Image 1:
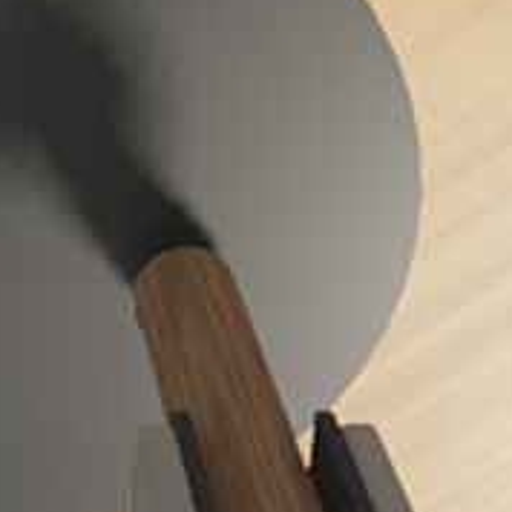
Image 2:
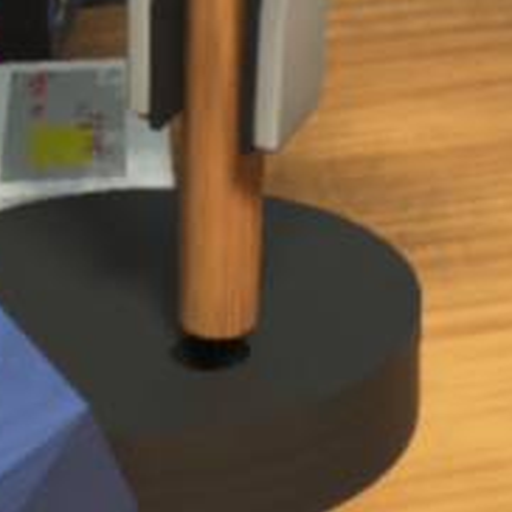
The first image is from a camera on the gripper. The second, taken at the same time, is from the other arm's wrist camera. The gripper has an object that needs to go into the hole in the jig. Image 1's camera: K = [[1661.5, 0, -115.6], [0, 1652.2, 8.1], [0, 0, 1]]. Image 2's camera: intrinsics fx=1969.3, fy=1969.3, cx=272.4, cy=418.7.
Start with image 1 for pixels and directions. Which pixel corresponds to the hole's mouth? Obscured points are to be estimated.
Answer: [186, 307]

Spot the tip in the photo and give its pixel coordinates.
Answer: [184, 291]

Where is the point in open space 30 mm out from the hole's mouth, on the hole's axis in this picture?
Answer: [207, 467]

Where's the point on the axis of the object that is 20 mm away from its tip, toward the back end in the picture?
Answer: [224, 415]

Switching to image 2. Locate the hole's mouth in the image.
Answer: [209, 351]

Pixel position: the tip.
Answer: [216, 315]

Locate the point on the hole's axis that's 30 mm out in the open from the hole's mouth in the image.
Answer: [201, 127]

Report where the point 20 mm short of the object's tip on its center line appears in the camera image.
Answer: [221, 179]

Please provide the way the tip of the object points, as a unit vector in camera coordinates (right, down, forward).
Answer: [-0.05, 0.78, 0.62]

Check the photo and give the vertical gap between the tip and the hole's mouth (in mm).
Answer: 3.5

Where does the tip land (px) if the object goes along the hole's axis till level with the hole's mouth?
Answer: [217, 339]

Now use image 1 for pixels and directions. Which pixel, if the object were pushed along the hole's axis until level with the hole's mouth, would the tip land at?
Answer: [183, 276]

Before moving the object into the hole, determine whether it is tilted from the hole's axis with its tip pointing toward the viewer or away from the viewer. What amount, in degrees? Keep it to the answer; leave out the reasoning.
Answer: 8° toward

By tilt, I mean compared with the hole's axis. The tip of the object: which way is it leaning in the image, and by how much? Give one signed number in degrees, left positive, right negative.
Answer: 6°

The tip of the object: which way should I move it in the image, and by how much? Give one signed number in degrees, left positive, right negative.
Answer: -6°

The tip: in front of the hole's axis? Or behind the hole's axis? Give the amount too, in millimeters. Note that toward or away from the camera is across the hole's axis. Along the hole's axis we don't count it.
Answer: 3.5 mm in front

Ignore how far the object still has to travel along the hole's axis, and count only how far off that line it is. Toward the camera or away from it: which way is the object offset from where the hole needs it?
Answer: Toward
